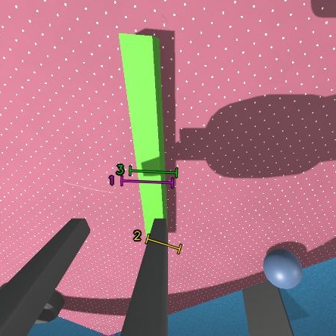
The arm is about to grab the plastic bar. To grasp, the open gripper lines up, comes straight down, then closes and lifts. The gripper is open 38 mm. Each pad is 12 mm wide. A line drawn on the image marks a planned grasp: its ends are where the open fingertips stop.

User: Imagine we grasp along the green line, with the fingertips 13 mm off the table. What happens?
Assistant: It's held firmly, and lifts cleanly.
